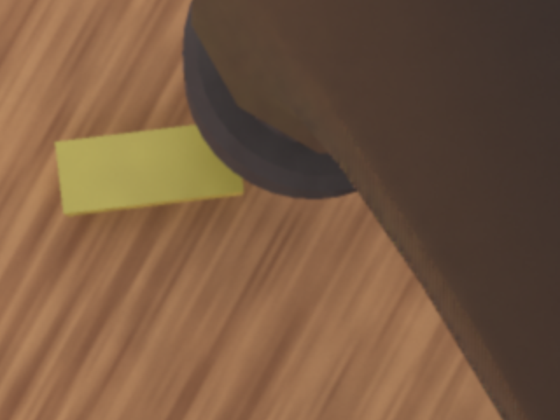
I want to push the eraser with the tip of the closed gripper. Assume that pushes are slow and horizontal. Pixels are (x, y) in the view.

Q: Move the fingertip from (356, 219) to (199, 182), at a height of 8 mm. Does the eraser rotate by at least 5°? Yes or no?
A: No
